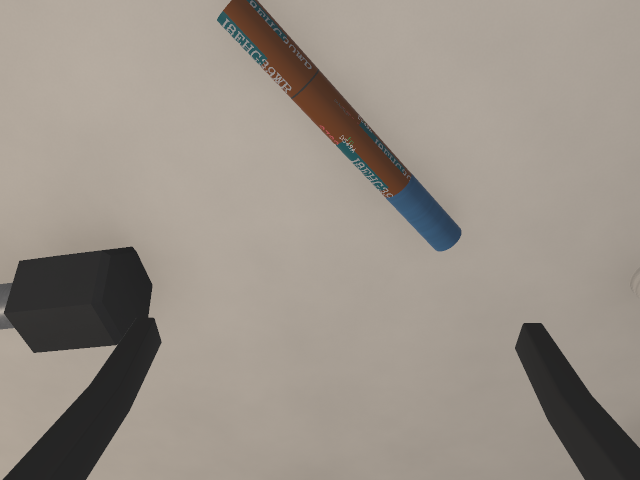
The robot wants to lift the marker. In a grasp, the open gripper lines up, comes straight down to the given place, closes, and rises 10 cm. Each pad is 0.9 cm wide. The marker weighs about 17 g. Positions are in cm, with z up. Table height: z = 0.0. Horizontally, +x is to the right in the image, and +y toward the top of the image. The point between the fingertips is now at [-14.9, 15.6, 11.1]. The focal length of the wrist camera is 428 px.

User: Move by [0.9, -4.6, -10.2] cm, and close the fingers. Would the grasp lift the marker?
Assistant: No.

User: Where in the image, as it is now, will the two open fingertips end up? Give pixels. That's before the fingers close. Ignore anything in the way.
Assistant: [264, 250] and [442, 252]

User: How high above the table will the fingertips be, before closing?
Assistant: 0.9 cm
